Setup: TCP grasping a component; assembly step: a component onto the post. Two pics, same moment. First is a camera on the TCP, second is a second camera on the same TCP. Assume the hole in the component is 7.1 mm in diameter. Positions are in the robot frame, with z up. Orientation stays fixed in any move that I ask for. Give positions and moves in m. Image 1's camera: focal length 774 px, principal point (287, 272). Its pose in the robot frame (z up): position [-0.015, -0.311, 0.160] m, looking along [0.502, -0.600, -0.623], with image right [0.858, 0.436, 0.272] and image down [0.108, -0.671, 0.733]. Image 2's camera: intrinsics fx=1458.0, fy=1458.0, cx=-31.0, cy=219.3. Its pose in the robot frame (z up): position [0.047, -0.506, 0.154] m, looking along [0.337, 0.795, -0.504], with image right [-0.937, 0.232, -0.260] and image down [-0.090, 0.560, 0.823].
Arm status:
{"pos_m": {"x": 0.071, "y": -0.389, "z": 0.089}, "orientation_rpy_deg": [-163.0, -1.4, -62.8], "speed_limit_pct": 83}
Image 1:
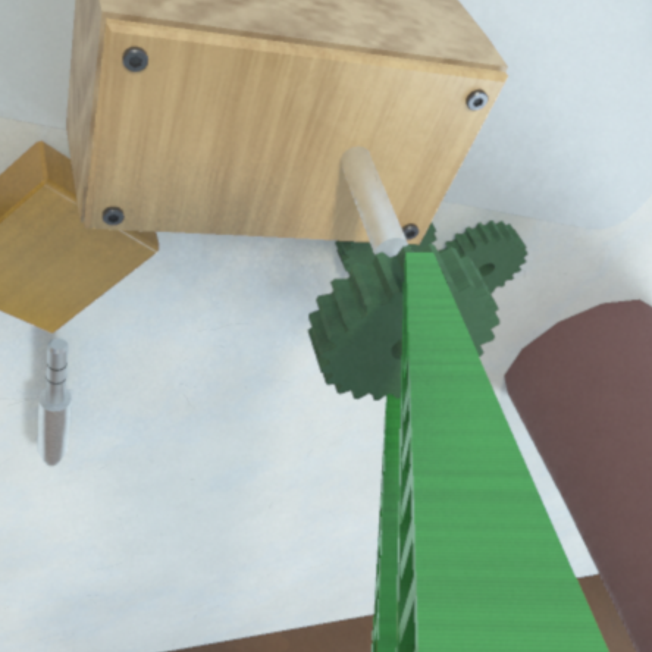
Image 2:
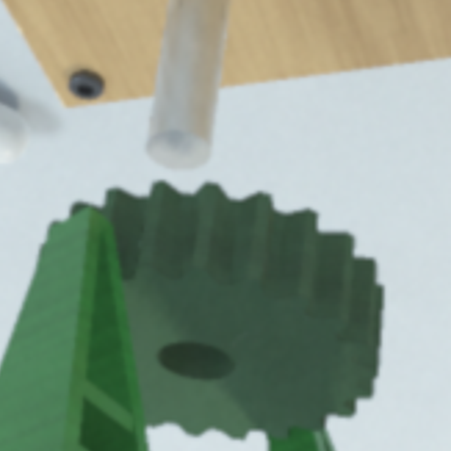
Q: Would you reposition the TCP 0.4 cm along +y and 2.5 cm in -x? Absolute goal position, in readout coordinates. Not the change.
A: {"x": 0.046, "y": -0.385, "z": 0.089}

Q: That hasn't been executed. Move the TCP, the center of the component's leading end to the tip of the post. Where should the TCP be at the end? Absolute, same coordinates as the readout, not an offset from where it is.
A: {"x": 0.077, "y": -0.388, "z": 0.074}

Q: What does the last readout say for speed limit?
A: 83%
